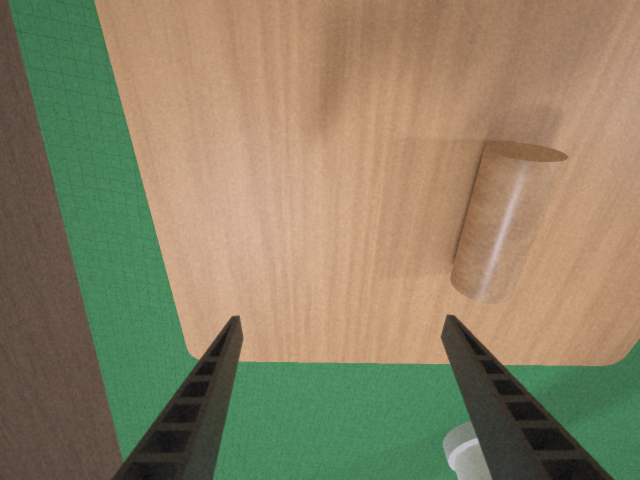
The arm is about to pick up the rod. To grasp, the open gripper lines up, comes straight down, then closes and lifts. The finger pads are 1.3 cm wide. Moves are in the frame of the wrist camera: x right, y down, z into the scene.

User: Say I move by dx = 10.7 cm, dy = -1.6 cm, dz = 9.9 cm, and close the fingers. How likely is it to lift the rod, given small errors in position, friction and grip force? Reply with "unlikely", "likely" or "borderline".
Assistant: likely

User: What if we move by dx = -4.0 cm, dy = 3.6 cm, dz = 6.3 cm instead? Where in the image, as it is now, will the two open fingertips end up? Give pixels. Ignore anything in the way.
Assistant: (200, 358) and (337, 357)

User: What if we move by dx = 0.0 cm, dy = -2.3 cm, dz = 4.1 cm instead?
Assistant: (260, 264) and (414, 264)
